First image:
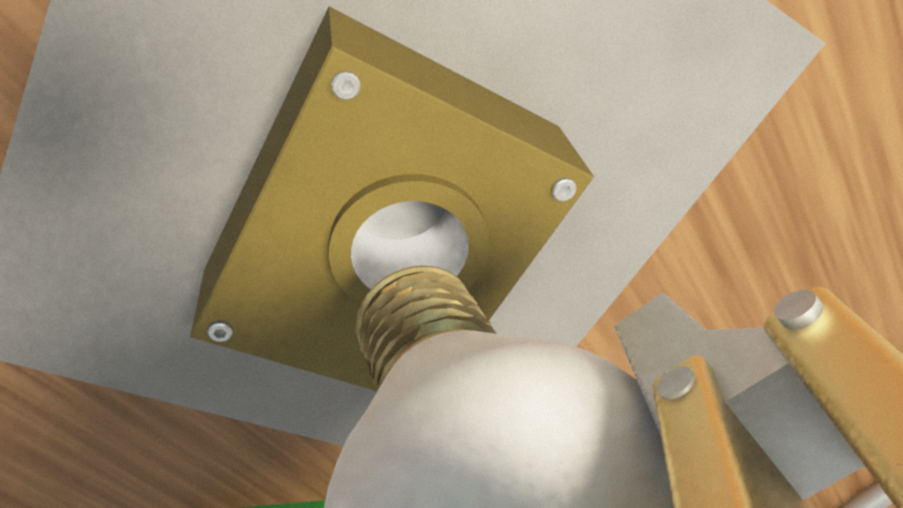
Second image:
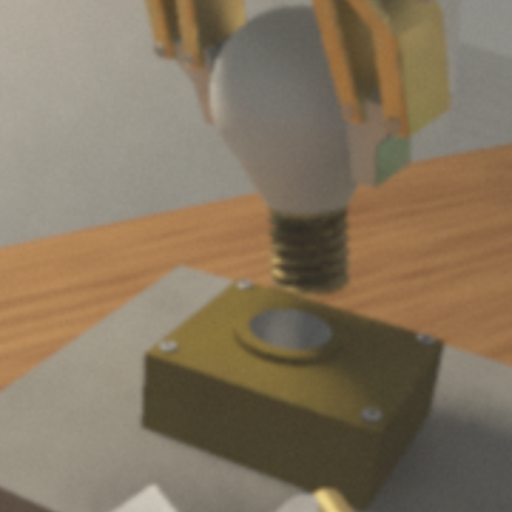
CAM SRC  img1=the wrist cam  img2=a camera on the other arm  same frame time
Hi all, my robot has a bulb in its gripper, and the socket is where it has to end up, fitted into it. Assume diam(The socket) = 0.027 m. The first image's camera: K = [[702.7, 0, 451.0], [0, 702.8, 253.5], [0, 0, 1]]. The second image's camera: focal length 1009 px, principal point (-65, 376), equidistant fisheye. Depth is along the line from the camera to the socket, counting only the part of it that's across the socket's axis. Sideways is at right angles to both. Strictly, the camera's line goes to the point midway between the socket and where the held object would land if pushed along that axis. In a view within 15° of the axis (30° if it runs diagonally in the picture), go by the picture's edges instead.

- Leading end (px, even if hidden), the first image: (414, 315)
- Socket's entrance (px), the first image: (410, 252)
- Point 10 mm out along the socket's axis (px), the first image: (415, 278)
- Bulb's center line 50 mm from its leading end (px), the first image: (496, 487)
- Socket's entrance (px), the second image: (289, 328)
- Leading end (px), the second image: (310, 283)
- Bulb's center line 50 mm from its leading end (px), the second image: (303, 124)
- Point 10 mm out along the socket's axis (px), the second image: (293, 300)
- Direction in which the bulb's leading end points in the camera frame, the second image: [0.15, 0.92, 0.37]
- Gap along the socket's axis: 16.9 mm
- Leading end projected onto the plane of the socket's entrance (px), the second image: (304, 331)
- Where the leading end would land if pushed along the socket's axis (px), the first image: (405, 269)

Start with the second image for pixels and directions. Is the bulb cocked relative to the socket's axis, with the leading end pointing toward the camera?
Yes

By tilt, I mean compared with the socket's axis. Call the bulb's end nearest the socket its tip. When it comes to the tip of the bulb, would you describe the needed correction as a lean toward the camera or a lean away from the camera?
Away

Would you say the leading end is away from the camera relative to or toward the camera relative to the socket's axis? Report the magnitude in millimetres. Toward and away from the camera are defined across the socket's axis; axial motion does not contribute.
Toward, 0.5 mm

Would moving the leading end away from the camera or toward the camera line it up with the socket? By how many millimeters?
Away, 0.5 mm

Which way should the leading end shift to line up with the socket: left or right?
Left

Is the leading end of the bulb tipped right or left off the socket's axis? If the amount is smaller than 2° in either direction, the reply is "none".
Right

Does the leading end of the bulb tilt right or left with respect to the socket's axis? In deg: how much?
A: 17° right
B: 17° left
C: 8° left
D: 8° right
D

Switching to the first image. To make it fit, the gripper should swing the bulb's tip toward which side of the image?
Right

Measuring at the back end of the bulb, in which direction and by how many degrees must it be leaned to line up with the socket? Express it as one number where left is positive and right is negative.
+8°
